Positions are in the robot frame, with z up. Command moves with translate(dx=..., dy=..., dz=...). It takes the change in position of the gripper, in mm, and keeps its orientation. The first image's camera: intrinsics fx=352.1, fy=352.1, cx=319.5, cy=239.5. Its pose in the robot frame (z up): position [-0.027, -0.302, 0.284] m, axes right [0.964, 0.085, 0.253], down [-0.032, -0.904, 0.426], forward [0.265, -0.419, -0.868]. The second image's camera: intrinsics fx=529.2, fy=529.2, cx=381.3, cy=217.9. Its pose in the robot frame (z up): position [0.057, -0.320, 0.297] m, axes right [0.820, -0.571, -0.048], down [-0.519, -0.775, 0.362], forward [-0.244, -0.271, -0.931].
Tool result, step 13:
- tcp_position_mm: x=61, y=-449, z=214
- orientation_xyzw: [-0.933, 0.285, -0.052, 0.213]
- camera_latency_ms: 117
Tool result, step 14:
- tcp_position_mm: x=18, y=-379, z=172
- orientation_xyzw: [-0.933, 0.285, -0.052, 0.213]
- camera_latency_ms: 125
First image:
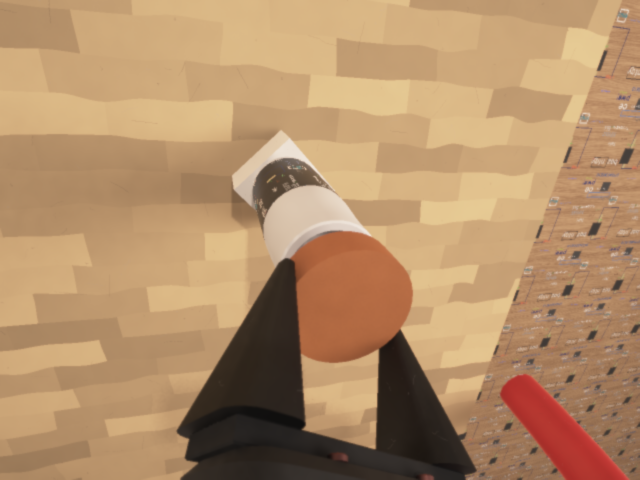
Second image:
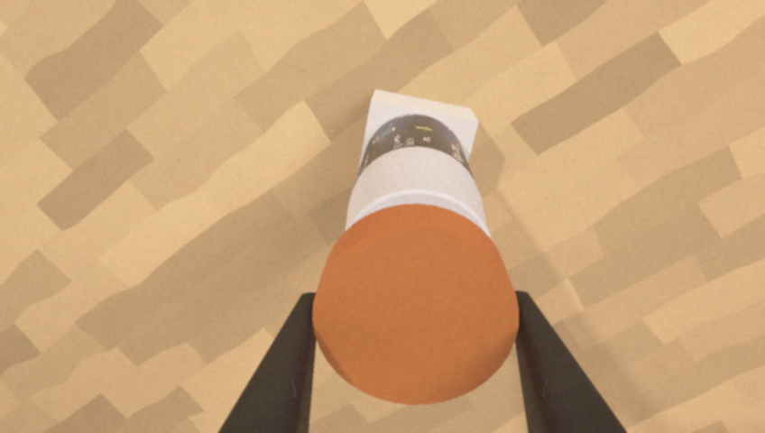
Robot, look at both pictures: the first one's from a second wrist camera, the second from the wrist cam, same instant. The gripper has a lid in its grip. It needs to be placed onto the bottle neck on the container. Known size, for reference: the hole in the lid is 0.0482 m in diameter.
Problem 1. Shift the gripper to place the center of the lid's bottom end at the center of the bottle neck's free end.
translate(dx=1, dy=0, dz=-14)

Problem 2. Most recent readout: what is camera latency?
125 ms
